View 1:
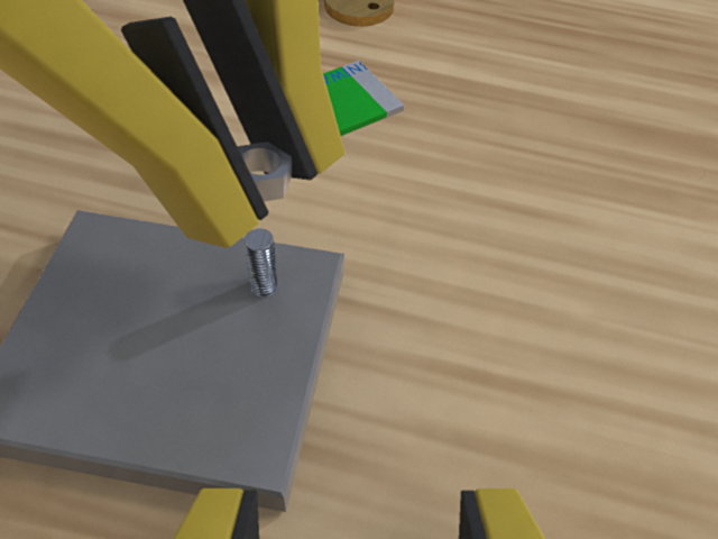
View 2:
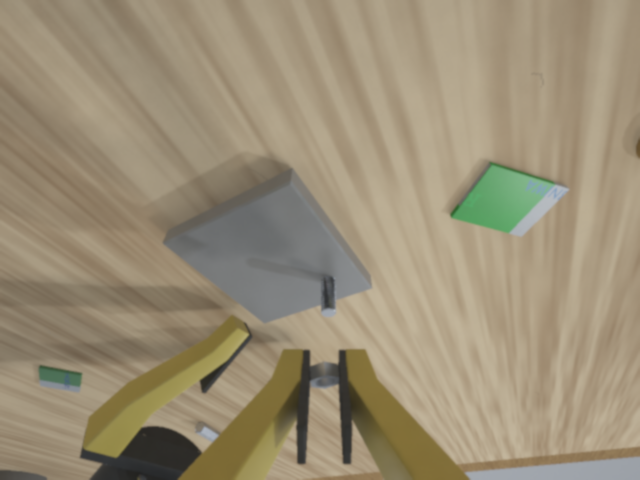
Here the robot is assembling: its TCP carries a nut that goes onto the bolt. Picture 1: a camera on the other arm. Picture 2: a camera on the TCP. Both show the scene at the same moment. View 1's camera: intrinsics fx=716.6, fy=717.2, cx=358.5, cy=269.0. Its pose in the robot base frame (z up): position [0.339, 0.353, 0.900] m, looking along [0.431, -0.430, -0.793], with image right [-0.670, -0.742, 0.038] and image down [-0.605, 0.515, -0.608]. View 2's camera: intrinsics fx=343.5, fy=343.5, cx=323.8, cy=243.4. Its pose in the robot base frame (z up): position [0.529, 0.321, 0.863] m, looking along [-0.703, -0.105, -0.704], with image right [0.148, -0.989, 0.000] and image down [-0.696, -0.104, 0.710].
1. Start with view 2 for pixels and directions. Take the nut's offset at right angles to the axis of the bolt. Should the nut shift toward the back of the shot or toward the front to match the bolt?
Toward the front

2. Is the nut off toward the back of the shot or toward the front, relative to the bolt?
Toward the back

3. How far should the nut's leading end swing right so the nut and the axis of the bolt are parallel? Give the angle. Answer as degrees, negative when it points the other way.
7

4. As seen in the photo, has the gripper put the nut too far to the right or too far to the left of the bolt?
It has put it too far to the left.

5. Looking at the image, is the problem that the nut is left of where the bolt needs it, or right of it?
It's left of it.
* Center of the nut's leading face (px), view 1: (260, 184)
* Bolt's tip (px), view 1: (258, 238)
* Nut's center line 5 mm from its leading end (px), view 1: (260, 161)
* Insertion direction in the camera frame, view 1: [-0.04, 0.61, 0.79]
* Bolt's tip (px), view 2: (328, 313)
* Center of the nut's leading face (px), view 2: (323, 367)
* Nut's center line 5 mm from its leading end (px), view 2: (325, 382)
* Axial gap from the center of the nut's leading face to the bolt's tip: 20 mm
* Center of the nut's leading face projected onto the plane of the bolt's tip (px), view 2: (323, 319)
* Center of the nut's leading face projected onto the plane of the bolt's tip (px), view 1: (267, 255)

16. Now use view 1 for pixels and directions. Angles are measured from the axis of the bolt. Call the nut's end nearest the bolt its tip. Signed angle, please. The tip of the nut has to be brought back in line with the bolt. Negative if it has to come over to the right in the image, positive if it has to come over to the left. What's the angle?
-5°

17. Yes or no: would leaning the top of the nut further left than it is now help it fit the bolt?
yes
